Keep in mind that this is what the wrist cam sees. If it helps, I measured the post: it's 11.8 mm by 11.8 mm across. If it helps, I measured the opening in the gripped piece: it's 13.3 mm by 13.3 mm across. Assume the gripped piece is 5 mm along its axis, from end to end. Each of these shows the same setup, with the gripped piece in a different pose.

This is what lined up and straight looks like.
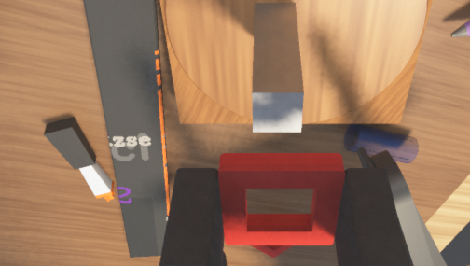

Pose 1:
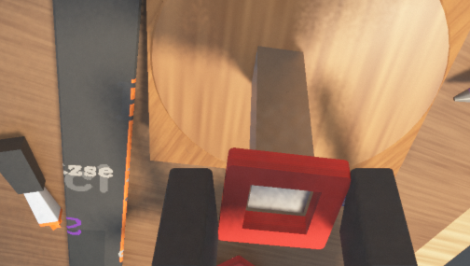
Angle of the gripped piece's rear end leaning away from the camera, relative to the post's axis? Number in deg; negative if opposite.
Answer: 0.4
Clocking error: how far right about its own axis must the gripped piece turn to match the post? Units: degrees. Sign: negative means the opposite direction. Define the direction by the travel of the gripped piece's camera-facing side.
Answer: 0.0
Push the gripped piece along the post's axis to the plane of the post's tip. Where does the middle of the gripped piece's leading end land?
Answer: (279, 191)

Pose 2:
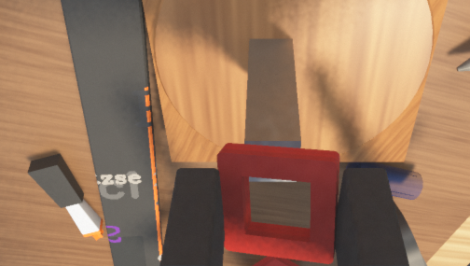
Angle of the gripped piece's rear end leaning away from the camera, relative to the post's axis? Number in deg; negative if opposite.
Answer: -16.6
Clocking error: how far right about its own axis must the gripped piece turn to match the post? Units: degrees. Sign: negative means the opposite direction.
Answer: 4.0
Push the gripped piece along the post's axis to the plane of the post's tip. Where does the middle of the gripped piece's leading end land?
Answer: (280, 161)

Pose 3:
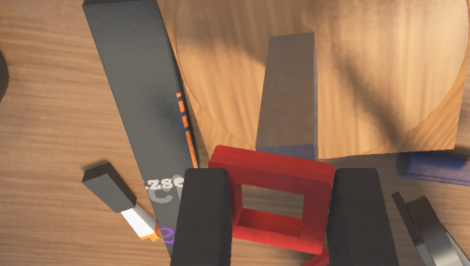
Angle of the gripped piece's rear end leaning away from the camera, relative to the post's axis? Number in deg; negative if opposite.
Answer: 1.3
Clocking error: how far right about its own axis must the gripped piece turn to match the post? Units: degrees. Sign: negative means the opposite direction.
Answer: -9.2
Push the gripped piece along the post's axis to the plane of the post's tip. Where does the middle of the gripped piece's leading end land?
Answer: (275, 167)

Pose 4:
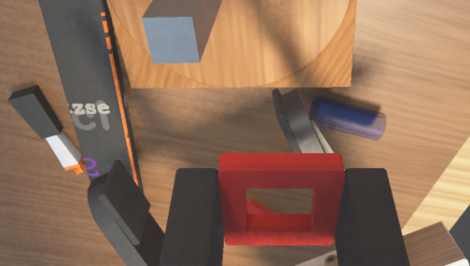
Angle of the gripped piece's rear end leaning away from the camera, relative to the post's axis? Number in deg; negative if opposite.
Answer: 2.1
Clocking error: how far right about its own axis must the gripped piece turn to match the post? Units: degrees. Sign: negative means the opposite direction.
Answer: -3.5
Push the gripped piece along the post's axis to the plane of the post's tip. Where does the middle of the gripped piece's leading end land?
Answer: (287, 96)

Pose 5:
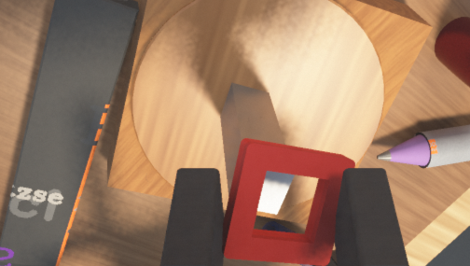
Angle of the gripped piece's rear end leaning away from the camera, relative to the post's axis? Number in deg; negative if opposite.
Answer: -15.5
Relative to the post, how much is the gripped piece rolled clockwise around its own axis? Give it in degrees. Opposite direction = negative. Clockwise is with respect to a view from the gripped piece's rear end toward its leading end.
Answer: -2.1
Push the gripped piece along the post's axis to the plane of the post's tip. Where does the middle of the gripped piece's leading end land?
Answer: (273, 164)

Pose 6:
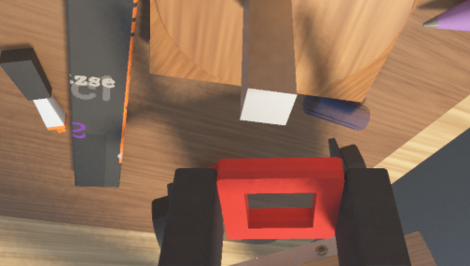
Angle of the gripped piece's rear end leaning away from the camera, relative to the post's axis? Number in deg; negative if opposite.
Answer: -2.4
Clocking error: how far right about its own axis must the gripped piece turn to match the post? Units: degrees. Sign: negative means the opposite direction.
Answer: 13.2
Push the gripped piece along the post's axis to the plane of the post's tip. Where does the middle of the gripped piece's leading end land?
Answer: (277, 84)

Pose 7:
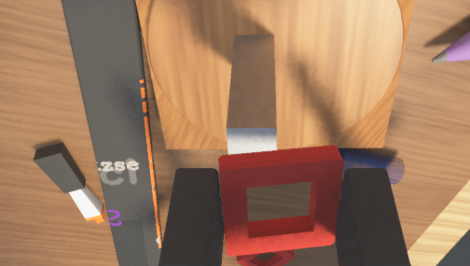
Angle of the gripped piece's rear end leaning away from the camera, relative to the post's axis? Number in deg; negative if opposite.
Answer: -6.5
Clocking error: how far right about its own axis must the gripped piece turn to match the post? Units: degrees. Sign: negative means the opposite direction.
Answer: -0.5
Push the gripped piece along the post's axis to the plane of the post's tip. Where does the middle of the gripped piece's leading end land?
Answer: (276, 125)
